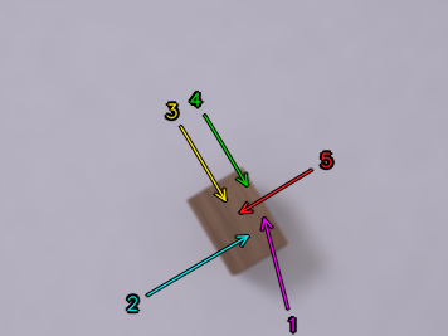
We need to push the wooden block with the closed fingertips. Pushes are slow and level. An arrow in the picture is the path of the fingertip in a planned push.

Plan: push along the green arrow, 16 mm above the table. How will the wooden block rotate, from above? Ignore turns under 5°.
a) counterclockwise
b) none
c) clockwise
c
